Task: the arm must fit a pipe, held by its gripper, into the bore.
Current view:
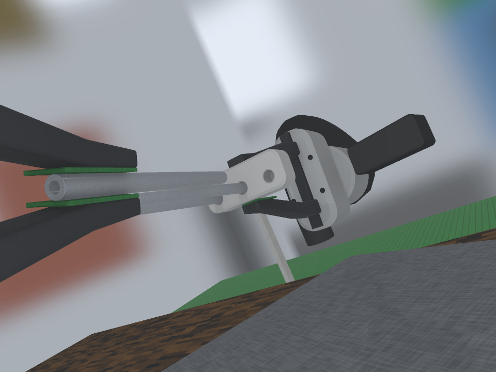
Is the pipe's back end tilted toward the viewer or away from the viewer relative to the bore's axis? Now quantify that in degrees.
toward, 15°
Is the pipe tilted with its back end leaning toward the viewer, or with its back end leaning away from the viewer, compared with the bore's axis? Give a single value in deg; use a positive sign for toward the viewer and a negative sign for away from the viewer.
15
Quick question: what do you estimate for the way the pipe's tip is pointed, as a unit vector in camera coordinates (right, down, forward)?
[0.32, -0.05, 0.95]
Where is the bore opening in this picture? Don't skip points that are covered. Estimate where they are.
(268, 176)
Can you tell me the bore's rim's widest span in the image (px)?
13 px
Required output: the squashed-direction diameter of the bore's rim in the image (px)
11 px
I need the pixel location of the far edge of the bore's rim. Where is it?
(262, 176)
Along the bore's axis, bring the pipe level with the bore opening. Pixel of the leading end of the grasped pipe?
(259, 175)
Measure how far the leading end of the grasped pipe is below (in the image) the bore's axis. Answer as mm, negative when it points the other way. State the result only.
0
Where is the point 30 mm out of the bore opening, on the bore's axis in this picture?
(243, 177)
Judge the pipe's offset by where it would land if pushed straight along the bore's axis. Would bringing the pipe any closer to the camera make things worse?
No
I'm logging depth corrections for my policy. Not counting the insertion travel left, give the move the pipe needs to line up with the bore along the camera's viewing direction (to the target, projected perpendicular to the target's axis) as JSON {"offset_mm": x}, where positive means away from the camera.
{"offset_mm": -7}
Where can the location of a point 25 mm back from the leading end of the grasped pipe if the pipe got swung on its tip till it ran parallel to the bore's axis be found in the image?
(192, 178)
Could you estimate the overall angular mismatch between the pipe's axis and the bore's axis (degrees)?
15°
